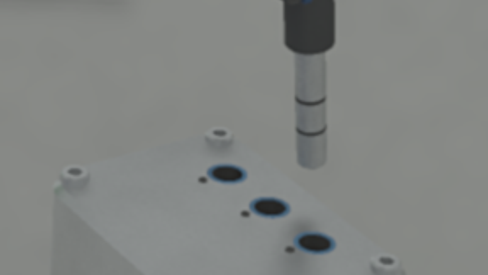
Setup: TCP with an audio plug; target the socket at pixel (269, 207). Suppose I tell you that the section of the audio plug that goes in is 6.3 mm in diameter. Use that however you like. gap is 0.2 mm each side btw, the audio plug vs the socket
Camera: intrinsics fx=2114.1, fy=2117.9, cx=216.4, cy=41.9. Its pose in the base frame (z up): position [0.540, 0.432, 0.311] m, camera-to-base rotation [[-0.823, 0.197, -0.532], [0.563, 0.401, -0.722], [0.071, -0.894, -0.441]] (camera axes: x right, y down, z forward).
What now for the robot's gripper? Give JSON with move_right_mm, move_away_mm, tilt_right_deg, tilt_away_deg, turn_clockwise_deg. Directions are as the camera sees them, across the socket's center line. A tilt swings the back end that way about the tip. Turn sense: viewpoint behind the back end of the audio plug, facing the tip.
{"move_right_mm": -7.7, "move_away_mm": -6.9, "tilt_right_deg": 6, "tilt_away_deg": 7, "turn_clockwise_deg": 0}

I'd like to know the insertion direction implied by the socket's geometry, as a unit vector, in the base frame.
[0.00, 0.00, -1.00]

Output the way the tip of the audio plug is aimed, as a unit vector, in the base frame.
[-0.15, -0.03, -0.99]

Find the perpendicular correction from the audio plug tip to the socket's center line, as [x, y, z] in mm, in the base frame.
[10.3, 0.5, 0.0]

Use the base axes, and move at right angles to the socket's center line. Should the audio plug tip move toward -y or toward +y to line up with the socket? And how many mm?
1 mm +y

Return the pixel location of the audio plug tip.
x=311, y=163

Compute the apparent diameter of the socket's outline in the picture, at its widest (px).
33

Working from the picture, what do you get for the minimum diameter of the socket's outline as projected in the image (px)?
17

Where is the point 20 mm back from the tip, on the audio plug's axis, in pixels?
x=310, y=82

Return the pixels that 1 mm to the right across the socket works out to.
4.9

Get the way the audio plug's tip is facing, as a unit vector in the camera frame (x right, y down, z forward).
[0.04, 0.84, 0.54]

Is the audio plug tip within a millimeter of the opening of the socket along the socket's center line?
No

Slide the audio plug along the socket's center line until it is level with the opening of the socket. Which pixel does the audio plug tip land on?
x=308, y=194
